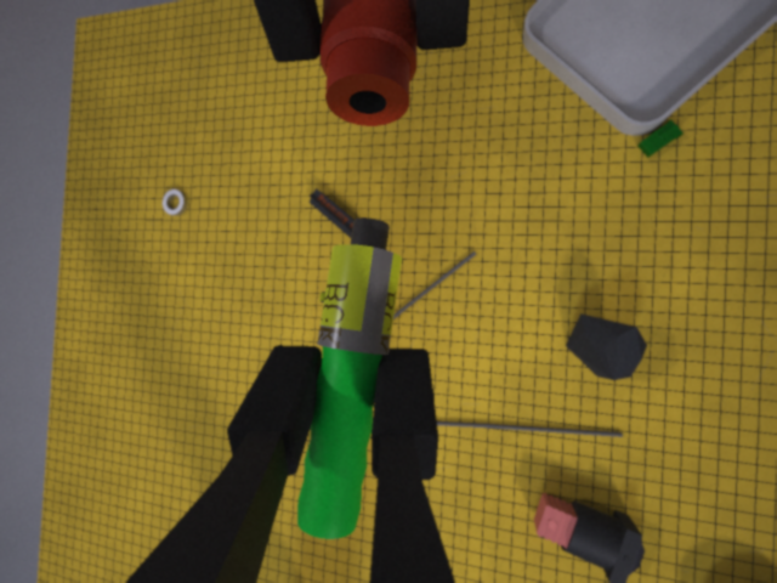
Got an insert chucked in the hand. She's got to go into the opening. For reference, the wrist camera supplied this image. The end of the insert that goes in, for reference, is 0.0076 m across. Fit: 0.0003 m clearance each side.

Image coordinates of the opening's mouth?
[367, 102]

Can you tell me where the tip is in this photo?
[371, 223]

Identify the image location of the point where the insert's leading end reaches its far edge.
[371, 228]

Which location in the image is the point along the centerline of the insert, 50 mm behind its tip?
[334, 473]

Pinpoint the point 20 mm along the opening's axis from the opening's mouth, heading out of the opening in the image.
[364, 191]

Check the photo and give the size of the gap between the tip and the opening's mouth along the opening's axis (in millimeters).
27 mm

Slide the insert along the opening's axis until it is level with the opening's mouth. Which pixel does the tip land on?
[375, 102]

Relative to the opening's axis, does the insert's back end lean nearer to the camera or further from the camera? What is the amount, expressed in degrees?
further, 1.4°

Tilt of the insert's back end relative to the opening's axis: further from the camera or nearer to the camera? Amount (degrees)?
further, 1.4°

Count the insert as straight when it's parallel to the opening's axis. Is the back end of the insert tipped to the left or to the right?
left

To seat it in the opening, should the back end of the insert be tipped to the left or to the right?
right
